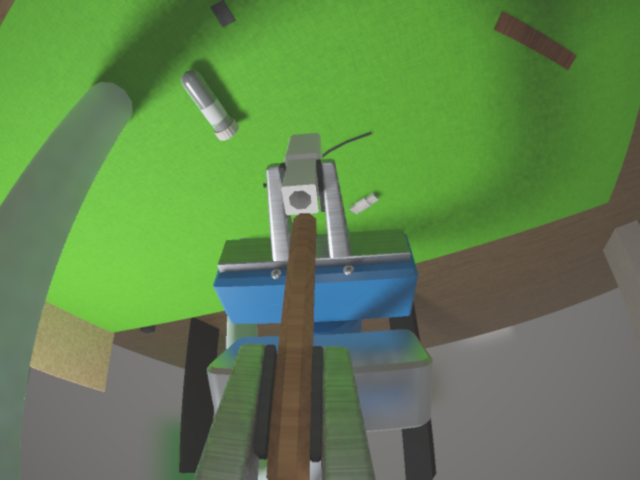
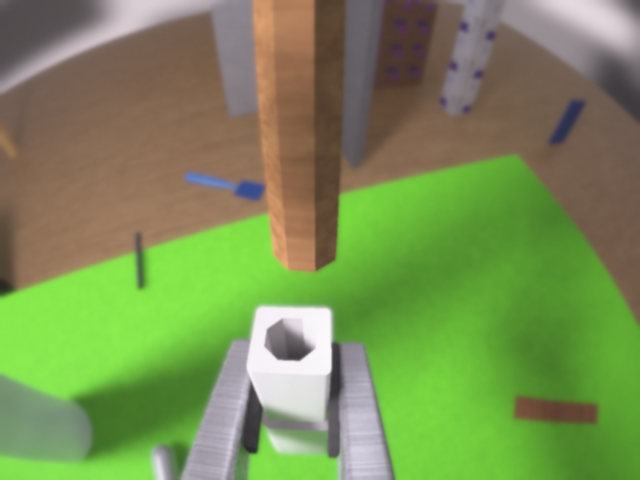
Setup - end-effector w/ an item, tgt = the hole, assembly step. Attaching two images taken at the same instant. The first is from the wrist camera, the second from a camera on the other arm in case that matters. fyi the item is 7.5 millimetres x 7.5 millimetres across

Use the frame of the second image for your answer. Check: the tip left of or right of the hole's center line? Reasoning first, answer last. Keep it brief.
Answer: Tip at (306, 252), hole at (290, 338)
Gap along the axis ≈ 16.6 mm
Pushed straight in, it lands at (309, 328)
Its miss has a component of 19.1 px right
Scale that way ≈ 6.25 px/mm
Offset = 19.1 / 6.25 = 3.1 mm
Answer: Right
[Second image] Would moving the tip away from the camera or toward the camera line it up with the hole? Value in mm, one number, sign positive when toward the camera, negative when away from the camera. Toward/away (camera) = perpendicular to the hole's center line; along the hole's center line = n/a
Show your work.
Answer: The second image: tip at (306, 252), hole at (290, 338)
The first image: tip at (305, 221), hole at (300, 200)
Let g be the gap along the axis, d the offset away from the second image's camera, and s the offset to the right in the second image
s ≈ 3.1 mm
In the second image it looks 10.3 mm out along the axis: 0.55 g + 0.84 d - 0.05 s = 10.3
In the first image it looks 6.8 mm out along the axis: 0.54 g - 0.79 d - 0.28 s = 6.8
Solving: g = 16.6 mm, d = 1.6 mm
Answer: 1.6
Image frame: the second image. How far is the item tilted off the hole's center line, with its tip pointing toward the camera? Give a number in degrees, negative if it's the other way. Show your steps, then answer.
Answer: Tip at (306, 252)
20 mm back along its center line: (302, 88)
If it were straight, that would be at (302, 88)
The difference has a component of 0.0 px toward the camera
At about 2.31 px/mm, that's 0.0 / 2.31 = 0.0 mm
Its rear end leans asin(0.0 / 20) = 0° that way
Answer: 0
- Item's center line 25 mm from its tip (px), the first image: (300, 277)
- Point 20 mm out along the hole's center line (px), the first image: (296, 233)
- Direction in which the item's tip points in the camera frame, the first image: [0.01, -0.64, 0.77]
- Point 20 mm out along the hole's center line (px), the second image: (279, 241)
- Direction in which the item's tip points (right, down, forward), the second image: [0.00, 0.77, 0.64]
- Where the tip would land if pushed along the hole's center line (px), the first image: (307, 195)
